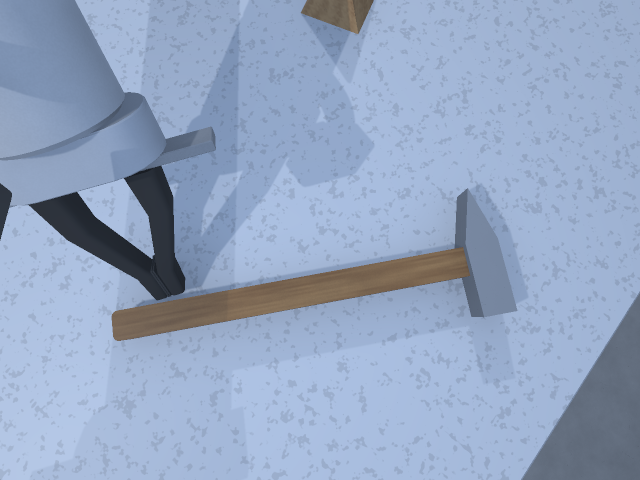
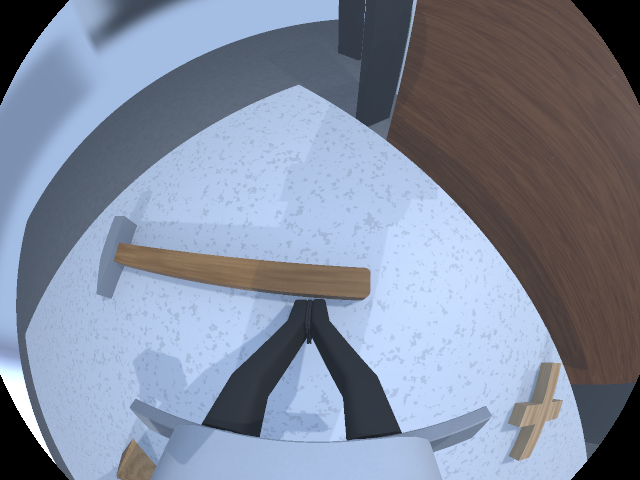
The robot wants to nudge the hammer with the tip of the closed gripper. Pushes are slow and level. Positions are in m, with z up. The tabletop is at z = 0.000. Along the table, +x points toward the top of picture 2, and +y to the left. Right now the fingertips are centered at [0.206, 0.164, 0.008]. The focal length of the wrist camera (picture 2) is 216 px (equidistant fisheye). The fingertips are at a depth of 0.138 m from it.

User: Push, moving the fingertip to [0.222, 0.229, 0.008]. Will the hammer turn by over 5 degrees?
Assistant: No

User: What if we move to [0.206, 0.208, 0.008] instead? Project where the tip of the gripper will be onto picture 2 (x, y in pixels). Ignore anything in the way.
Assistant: [248, 307]
